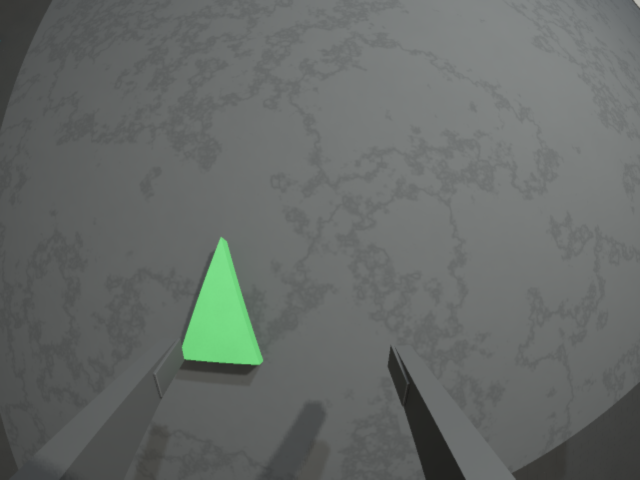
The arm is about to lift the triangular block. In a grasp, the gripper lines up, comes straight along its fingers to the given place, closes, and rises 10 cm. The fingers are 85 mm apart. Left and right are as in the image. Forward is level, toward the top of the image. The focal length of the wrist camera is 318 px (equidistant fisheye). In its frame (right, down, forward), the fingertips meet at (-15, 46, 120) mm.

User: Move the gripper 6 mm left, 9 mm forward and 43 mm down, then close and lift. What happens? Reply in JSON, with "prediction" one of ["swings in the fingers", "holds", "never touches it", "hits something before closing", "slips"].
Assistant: {"prediction": "hits something before closing"}

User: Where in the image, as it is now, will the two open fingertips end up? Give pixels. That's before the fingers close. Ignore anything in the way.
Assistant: (202, 323) and (358, 328)

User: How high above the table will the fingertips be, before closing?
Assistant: 6 mm
